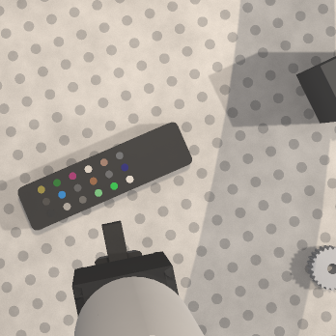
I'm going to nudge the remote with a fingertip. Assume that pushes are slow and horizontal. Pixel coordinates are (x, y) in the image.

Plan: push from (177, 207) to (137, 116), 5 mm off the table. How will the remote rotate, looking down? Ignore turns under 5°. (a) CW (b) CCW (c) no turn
b
